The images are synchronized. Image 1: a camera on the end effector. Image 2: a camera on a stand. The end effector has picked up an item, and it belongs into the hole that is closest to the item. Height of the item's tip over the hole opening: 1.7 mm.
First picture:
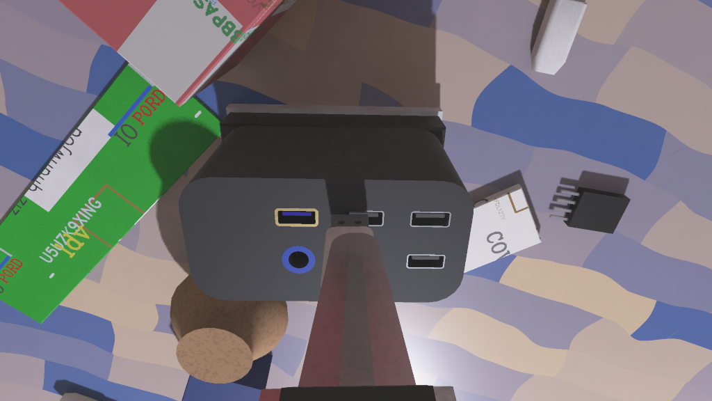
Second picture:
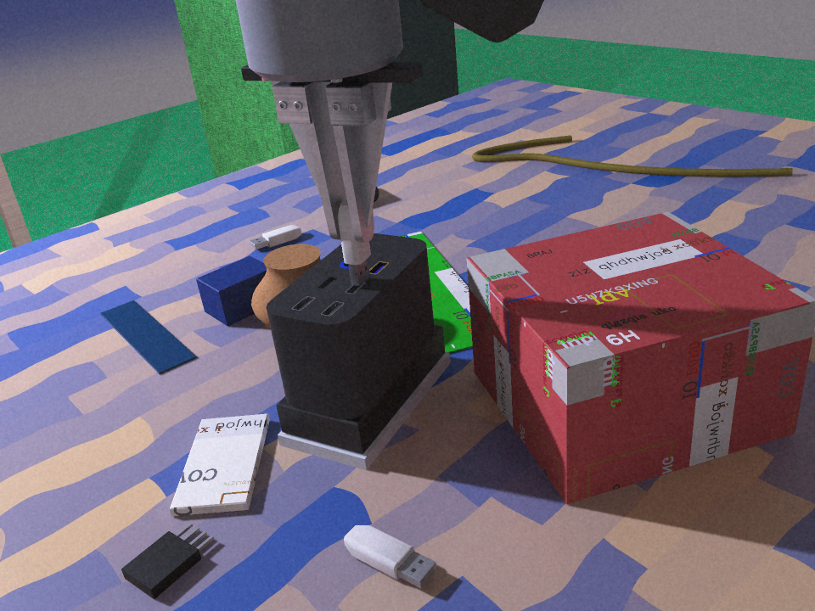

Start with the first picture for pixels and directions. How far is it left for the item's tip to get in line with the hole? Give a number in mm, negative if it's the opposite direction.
-4.6
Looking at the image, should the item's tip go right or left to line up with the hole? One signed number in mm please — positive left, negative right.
-4.6
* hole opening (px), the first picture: (363, 218)
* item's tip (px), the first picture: (349, 219)
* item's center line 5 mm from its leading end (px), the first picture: (349, 227)
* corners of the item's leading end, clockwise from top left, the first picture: (331, 214), (368, 213), (368, 225), (331, 226)
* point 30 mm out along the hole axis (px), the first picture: (366, 272)
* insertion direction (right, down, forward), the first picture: [-0.01, -0.45, 0.89]
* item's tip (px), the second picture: (360, 280)
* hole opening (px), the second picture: (356, 287)
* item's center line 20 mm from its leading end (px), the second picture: (355, 244)
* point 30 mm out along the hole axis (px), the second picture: (348, 232)
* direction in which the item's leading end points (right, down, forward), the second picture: [0.10, 0.87, 0.49]
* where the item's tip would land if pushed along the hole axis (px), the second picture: (361, 283)
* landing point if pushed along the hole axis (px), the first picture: (349, 217)
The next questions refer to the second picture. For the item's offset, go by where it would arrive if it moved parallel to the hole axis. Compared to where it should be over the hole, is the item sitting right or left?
right
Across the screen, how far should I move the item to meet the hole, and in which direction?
2.9 mm to the left
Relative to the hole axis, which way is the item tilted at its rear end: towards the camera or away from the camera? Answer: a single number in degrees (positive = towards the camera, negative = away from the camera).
0
